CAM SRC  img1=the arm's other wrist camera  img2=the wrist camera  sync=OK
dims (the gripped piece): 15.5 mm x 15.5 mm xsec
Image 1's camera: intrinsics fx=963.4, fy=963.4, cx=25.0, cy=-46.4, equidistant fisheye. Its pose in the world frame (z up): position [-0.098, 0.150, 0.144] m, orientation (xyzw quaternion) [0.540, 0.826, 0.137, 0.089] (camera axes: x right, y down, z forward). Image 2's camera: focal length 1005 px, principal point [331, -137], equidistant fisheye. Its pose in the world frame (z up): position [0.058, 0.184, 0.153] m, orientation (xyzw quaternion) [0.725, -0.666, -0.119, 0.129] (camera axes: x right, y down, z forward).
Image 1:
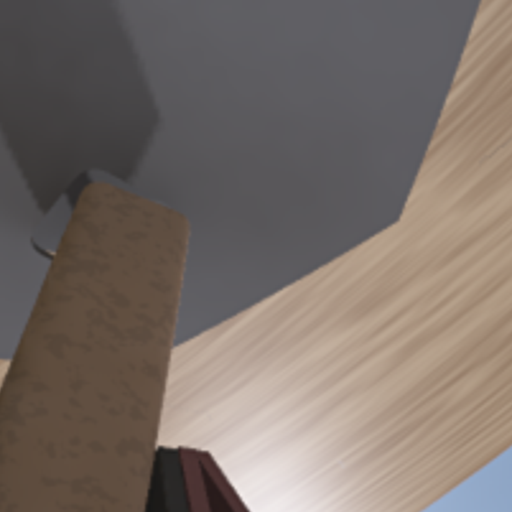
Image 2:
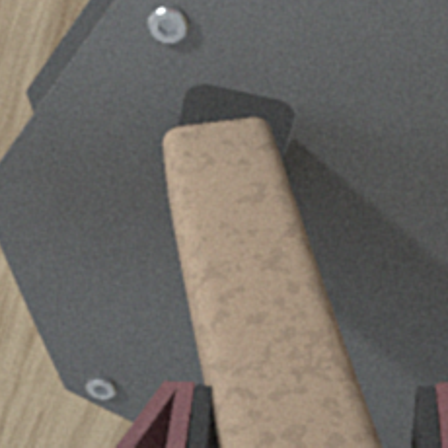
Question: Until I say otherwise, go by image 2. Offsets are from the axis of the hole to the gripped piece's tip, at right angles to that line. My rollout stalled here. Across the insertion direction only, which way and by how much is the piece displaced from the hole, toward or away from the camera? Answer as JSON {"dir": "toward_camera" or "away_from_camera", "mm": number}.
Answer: {"dir": "away_from_camera", "mm": 2}
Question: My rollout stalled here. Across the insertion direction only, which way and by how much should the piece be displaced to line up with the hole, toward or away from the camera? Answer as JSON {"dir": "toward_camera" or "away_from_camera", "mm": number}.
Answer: {"dir": "toward_camera", "mm": 2}
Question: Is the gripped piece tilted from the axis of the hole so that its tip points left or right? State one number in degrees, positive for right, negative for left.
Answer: -14
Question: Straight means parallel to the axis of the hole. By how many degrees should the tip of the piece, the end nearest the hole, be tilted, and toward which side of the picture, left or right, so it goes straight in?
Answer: 14° to the right
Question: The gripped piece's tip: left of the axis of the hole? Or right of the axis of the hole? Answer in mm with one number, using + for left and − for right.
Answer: 1
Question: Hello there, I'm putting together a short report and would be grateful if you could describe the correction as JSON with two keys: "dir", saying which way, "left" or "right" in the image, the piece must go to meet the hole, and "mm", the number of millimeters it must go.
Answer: {"dir": "right", "mm": 1}
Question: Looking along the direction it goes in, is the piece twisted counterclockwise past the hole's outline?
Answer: Yes.
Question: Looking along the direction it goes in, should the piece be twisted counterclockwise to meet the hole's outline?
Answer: No.
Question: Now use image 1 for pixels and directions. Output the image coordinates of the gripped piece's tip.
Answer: [121, 243]
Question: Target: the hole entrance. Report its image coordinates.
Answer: [103, 230]
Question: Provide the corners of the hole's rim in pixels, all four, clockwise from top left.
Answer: [88, 161], [184, 214], [116, 292], [21, 244]
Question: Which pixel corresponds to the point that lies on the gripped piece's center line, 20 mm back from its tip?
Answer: [98, 324]
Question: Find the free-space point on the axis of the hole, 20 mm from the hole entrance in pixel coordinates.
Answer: [114, 322]
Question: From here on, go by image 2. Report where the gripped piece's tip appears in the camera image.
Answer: [219, 165]
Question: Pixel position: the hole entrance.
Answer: [232, 136]
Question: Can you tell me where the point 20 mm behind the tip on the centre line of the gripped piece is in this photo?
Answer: [243, 259]
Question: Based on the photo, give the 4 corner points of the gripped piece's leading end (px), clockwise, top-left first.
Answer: [161, 129], [270, 115], [273, 197], [170, 211]
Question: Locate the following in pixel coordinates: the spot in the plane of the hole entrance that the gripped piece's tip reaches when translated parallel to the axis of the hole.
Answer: [222, 145]
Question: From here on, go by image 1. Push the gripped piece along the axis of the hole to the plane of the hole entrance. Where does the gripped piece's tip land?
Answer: [118, 223]
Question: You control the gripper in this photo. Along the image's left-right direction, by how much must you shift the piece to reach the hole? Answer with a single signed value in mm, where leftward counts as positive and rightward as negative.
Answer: +2 mm
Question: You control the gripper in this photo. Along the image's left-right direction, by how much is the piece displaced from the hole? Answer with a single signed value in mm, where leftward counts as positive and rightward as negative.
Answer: -2 mm
